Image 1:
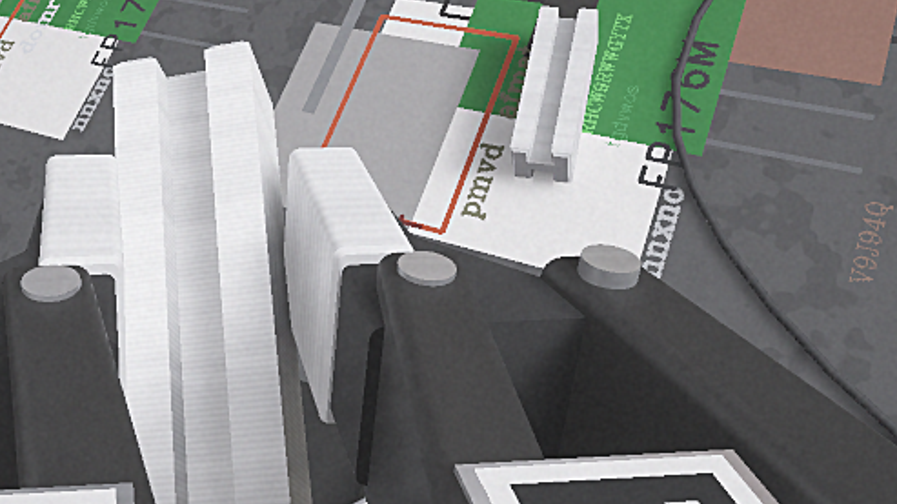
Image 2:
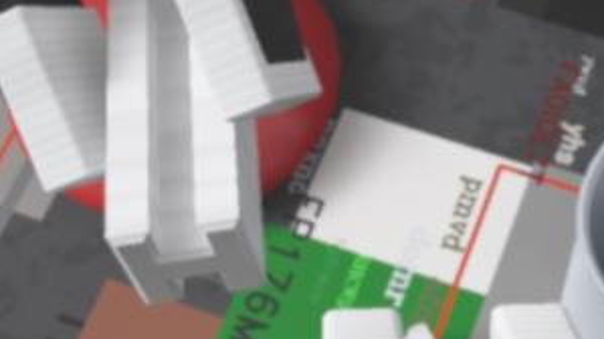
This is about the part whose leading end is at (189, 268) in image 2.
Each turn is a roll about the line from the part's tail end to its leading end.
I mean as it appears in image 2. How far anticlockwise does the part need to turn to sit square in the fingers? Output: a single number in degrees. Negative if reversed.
18
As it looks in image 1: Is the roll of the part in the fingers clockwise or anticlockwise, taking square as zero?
anticlockwise
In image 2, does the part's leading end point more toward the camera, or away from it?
toward
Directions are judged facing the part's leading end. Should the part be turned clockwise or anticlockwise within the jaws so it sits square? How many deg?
18° anticlockwise
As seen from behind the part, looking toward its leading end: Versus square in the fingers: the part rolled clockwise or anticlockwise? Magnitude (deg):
18° anticlockwise
